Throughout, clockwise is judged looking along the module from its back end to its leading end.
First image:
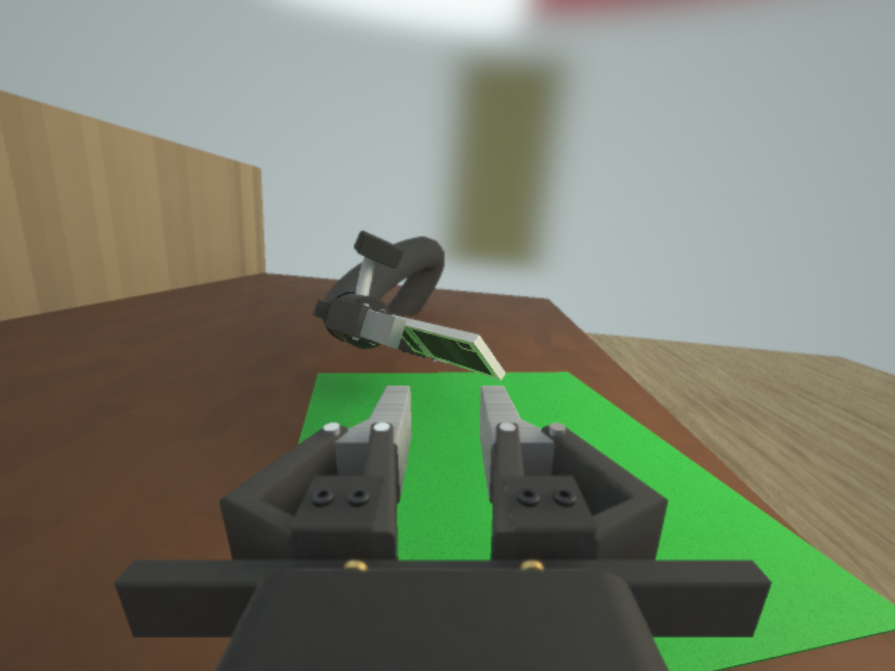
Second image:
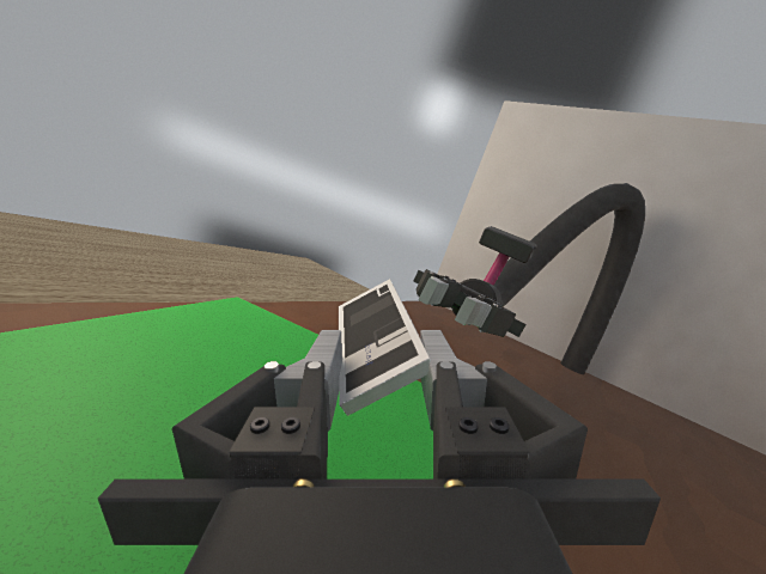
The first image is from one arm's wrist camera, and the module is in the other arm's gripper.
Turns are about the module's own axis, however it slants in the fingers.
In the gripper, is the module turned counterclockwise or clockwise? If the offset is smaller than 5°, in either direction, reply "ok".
counterclockwise
